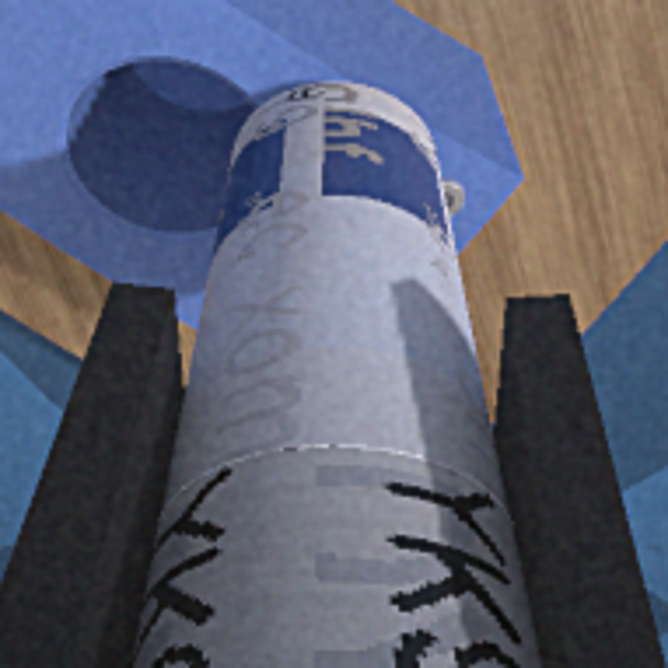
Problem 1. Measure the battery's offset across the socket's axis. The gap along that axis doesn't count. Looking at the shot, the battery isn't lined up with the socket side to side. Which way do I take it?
Left
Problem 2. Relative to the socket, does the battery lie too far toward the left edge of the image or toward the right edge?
It lies too far toward the right edge.
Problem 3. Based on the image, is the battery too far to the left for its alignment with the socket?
No
